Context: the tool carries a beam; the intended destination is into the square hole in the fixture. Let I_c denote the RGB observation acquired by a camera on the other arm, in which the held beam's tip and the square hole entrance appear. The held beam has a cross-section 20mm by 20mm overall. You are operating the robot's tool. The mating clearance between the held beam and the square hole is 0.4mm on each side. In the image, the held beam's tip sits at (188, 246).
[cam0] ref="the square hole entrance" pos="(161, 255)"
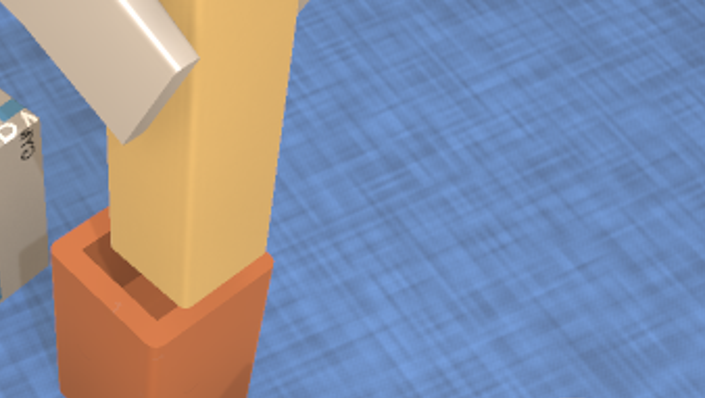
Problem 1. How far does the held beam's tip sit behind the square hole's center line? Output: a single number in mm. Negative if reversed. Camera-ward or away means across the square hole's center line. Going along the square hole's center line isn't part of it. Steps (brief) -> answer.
Tip at (188, 246), square hole at (161, 255)
Gap along the axis ≈ 7.9 mm
Pushed straight in, it lands at (185, 275)
Its miss has a component of 18.2 px toward the viewer
Scale that way ≈ 4.4 px/mm
Offset = 18.2 / 4.4 = 4.1 mm
So: -4.1
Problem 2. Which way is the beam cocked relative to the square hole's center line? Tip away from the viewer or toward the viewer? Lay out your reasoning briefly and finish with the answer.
Tip at (188, 246)
50 mm back along its center line: (199, 4)
If it were straight, that would be at (211, 12)
The difference has a component of 7.7 px away from the viewer
At about 5.08 px/mm, that's 7.7 / 5.08 = 1.5 mm
Its back end leans asin(1.5 / 50) = 2° that way, so its tip points toward the viewer
So: toward
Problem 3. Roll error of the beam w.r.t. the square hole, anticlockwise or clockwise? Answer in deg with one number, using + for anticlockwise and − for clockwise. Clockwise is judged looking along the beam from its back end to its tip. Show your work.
Across its tip, its midline runs from (145, 277) to (229, 217)
Matched to the square hole, that would run from (145, 276) to (229, 217)
So it's rolled about 1° anticlockwise
So: 1
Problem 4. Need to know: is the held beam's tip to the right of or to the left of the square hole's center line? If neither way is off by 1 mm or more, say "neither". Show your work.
Tip at (188, 246), square hole at (161, 255)
Gap along the axis ≈ 7.9 mm
Pushed straight in, it lands at (185, 275)
Its miss has a component of 25.1 px to the right
Scale that way ≈ 5.51 px/mm
Offset = 25.1 / 5.51 = 4.6 mm
So: right
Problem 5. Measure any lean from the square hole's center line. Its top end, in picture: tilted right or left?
left
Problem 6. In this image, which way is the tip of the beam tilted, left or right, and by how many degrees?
Right, 2 degrees
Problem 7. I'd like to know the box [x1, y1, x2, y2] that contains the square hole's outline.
[81, 193, 242, 321]
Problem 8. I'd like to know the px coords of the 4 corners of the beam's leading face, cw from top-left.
(107, 244), (191, 186), (269, 249), (185, 311)
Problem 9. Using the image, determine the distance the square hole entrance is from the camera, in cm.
22.2 cm
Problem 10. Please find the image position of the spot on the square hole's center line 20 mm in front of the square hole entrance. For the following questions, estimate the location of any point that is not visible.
(167, 178)
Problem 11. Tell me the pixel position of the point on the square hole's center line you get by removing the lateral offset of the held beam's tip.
(163, 226)
